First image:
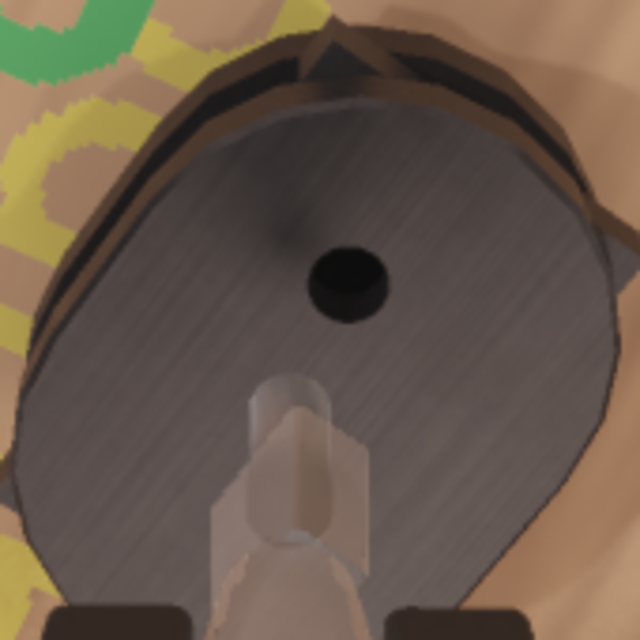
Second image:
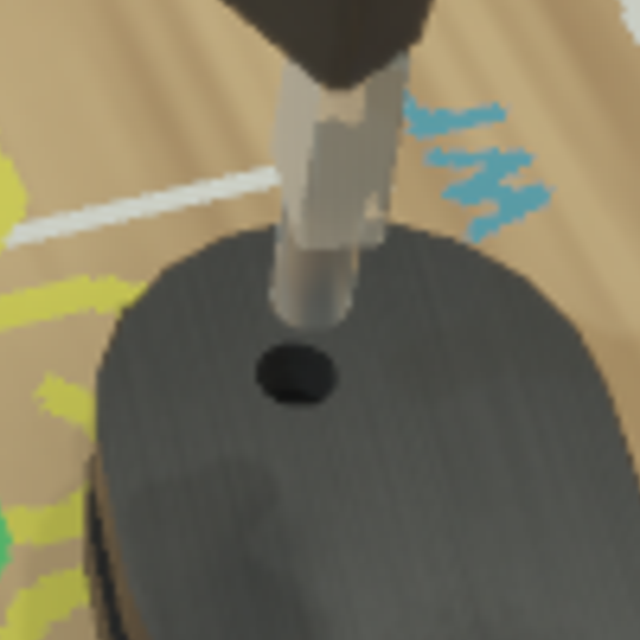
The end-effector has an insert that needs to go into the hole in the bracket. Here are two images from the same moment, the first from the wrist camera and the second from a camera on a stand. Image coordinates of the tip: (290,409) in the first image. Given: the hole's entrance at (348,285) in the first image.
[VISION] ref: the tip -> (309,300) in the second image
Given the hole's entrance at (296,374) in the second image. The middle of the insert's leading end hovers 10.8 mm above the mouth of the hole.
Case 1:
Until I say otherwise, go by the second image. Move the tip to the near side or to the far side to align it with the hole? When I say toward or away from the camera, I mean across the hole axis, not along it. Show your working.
The second image: tip at (309,300), hole at (296,374)
The first image: tip at (290,409), hole at (348,285)
Let g be the gap along the axis, d the offset away from the second image's camera, and s the offset to the right in the second image
s ≈ 0.1 mm
In the second image it looks 3.9 mm out along the axis: 0.63 g + 0.77 d = 3.9
In the first image it looks 6.2 mm out along the axis: 0.38 g - 0.51 d + 0.77 s = 6.2
Solving: g = 10.9 mm, d = -3.9 mm
Final answer: Far side

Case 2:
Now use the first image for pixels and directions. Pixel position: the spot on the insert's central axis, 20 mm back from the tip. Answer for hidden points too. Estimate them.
(288,594)

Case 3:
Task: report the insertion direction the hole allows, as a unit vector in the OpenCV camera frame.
[0.01, -0.52, 0.85]

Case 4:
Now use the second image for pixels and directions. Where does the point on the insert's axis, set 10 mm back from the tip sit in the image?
(330,170)

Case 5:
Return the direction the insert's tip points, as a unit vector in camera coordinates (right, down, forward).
[-0.09, 0.68, 0.73]

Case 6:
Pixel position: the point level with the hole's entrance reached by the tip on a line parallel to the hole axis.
(289,430)

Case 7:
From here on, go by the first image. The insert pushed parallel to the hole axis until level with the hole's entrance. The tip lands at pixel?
(291,324)

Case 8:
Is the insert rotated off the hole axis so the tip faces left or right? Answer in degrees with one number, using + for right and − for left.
0

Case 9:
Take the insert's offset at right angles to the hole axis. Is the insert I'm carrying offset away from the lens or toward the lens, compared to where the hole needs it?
It's offset away from the lens.
